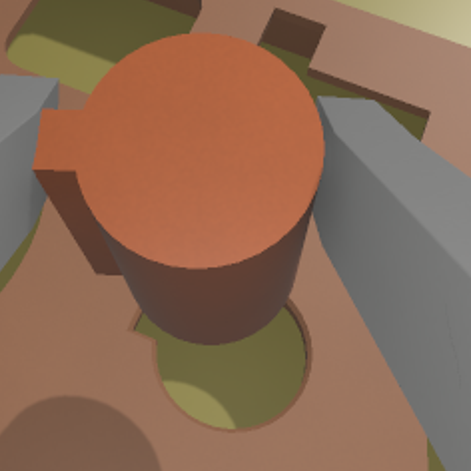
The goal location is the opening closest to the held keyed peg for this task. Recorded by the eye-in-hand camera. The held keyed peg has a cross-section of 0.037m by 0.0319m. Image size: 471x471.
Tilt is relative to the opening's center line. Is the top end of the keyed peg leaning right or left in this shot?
Left.

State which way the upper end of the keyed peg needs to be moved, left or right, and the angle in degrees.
Right, 3 degrees

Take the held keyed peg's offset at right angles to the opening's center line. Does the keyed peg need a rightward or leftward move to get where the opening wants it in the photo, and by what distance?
Rightward, 6.8 mm

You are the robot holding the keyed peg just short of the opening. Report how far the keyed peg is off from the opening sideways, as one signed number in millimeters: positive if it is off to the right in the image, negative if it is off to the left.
-6.8 mm

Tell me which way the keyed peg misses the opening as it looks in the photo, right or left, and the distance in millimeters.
Left, 6.8 millimeters

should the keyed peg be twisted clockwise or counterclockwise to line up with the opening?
clockwise

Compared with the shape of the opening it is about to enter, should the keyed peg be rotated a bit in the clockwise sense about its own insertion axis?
Yes

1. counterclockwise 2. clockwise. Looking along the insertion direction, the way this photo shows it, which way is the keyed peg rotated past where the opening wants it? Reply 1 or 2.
1

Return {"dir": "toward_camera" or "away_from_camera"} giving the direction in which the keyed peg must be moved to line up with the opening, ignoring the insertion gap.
{"dir": "toward_camera"}

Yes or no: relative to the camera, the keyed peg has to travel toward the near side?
Yes

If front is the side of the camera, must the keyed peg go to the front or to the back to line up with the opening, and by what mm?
To the front, 5.0 mm.

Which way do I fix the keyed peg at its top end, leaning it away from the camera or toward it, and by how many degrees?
Away from the camera, 10°

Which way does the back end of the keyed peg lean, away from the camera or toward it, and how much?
Toward the camera, 10 degrees.
